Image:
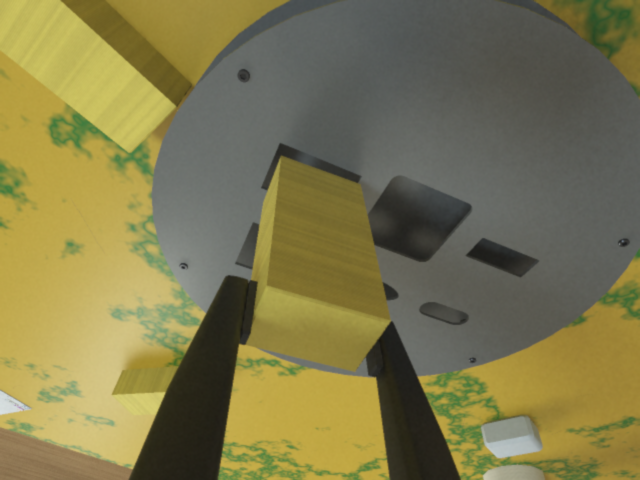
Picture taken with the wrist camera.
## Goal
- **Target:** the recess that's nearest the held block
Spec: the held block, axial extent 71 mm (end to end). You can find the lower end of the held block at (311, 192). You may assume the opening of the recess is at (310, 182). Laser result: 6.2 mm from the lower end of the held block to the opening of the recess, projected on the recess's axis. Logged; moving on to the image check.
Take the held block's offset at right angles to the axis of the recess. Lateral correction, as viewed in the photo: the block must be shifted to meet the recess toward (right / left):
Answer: Left
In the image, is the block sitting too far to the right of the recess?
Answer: Yes
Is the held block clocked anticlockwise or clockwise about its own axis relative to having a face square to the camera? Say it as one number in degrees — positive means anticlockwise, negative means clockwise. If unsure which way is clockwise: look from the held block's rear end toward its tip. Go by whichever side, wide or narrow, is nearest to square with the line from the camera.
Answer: -22.8
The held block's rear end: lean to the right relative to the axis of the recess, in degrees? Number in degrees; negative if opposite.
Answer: 4.3
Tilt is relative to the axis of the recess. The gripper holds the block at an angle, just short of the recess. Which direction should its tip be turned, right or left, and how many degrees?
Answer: Right, 4.3 degrees
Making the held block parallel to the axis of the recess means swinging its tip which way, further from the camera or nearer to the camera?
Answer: Nearer
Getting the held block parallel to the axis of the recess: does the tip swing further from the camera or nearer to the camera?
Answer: Nearer
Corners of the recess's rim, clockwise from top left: (279, 142), (362, 176), (337, 217), (260, 188)
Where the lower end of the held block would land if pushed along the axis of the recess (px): (312, 183)
